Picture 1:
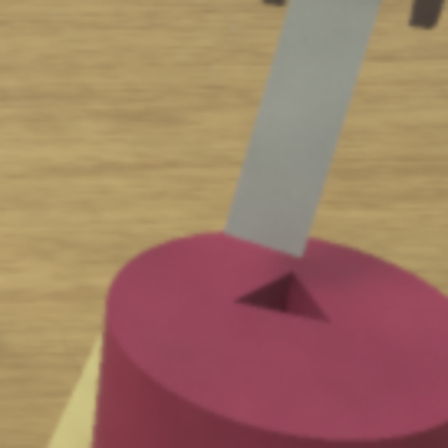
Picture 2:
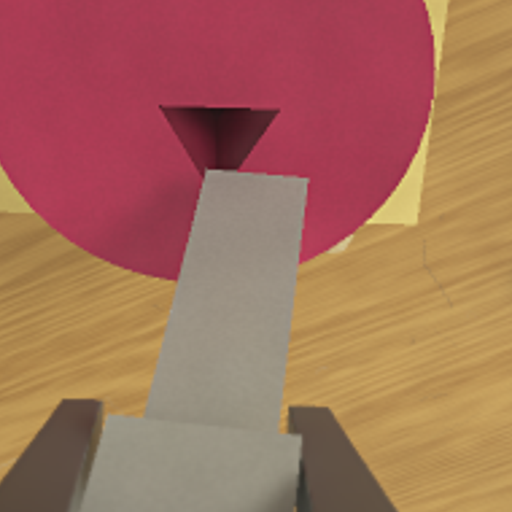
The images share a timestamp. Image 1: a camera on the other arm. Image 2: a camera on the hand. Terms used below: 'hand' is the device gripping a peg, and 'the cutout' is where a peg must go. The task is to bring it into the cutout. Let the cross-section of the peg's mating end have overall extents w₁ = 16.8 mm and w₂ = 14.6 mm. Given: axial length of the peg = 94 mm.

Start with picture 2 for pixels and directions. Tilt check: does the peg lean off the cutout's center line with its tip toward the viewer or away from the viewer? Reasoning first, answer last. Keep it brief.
If it were straight, the peg would be seen about 28° from end-on
It's seen about 33° from end-on
Its back end leans 33 - 28 = 5° away from the viewer, so its tip points toward the viewer
Final answer: toward

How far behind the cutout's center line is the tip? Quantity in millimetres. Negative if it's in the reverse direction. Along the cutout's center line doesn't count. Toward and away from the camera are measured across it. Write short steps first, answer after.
Picture 2: tip at (255, 198), cutout at (218, 139)
Picture 1: tip at (265, 236), cutout at (285, 298)
Let g be the gap along the axis, d the offset away from picture 2's camera, and s the offset to the right in picture 2
s ≈ 6.1 mm
In picture 2 it looks 9.7 mm out along the axis: 0.43 g + 0.9 d - 0.03 s = 9.7
In picture 1 it looks 12.2 mm out along the axis: 0.86 g + 0.51 d - 0.01 s = 12.2
Solving: g = 10.8 mm, d = 5.8 mm
Final answer: 5.8

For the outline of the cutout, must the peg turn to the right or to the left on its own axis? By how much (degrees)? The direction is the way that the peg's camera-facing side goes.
0 degrees

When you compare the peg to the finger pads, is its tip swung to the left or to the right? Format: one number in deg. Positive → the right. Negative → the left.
7

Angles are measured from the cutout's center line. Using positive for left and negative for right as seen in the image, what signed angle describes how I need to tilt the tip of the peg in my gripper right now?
7°

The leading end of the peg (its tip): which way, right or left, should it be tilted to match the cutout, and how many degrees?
Left, 7°

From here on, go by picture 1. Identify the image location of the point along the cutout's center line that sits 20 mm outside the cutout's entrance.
(298, 216)

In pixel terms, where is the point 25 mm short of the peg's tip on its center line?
(296, 131)

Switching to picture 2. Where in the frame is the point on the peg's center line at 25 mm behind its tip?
(239, 288)

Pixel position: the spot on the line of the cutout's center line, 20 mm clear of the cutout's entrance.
(218, 194)

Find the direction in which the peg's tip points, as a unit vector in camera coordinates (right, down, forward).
[0.14, -0.59, 0.80]

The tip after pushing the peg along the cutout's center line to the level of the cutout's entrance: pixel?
(254, 169)

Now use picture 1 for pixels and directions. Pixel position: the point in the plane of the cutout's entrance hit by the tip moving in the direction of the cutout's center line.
(258, 279)
